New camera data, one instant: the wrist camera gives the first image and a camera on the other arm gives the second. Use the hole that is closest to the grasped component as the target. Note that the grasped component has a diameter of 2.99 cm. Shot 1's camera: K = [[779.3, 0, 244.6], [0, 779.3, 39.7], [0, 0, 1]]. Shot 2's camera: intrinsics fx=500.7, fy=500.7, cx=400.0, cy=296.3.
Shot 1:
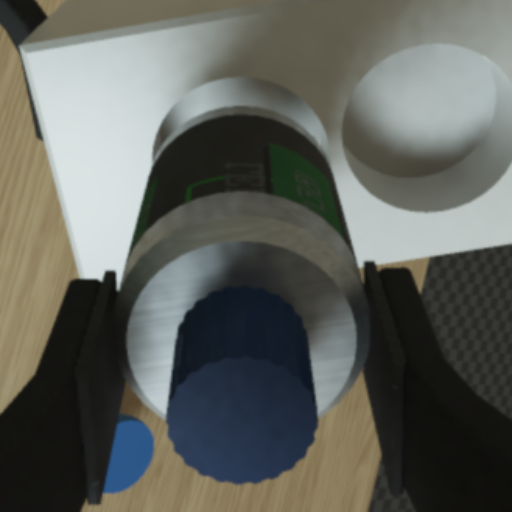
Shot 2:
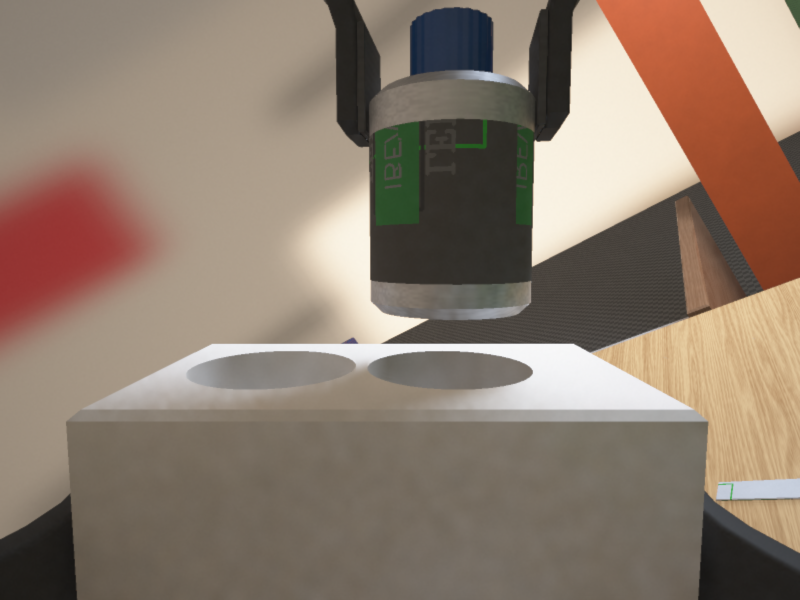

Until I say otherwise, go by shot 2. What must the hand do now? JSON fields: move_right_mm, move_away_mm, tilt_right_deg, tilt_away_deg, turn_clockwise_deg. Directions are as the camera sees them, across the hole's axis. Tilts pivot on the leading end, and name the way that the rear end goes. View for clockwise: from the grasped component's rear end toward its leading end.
{"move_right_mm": 0.0, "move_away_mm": 0.3, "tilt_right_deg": 0, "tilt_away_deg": 0, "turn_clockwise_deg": 0}
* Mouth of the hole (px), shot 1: [241, 162]
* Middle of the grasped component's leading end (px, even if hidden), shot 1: [241, 188]
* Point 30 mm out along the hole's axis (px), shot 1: [241, 251]
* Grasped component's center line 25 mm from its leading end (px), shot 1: [241, 273]
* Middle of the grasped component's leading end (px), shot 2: [449, 310]
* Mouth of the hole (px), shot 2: [448, 367]
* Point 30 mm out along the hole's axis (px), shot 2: [450, 209]
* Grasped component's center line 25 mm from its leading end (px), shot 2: [450, 176]
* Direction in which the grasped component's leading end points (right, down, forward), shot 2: [0.00, 1.00, 0.09]
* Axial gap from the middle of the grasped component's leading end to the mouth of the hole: 0.0110 m
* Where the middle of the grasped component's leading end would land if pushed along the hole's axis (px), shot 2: [448, 367]
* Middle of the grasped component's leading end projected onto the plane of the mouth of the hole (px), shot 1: [241, 160]
